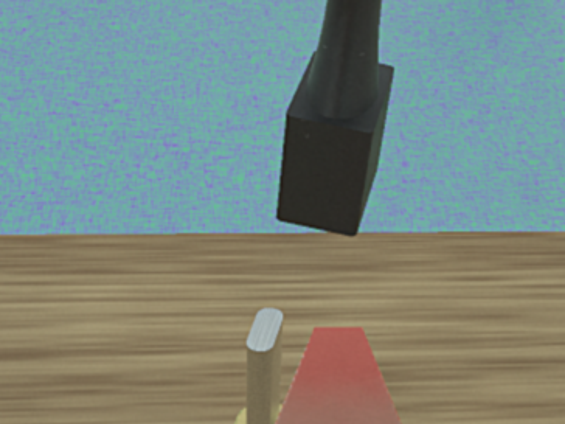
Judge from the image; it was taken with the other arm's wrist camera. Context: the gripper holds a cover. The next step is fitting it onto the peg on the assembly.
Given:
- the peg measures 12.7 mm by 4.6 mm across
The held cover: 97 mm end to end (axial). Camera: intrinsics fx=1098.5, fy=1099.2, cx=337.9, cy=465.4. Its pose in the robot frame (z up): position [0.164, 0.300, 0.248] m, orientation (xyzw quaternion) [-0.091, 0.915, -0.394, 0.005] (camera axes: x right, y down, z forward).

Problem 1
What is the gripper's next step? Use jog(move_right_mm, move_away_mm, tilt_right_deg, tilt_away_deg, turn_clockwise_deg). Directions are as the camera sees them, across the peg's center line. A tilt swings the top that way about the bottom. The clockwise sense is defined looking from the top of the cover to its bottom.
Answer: jog(-9.4, 5.8, -3, 3, -1)
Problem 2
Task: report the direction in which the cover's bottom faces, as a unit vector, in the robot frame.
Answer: [0.07, -0.04, -1.00]
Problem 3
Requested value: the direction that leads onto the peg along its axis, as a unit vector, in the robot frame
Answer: [0.00, 0.00, -1.00]
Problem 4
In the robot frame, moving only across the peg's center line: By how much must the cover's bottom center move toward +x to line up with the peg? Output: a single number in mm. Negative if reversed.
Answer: 10.3
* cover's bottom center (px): (328, 193)
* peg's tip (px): (265, 329)
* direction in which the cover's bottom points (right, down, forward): [-0.12, 0.68, 0.72]
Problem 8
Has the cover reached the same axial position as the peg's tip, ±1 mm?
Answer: no
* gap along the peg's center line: 30.4 mm
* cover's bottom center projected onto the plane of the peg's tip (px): (318, 352)
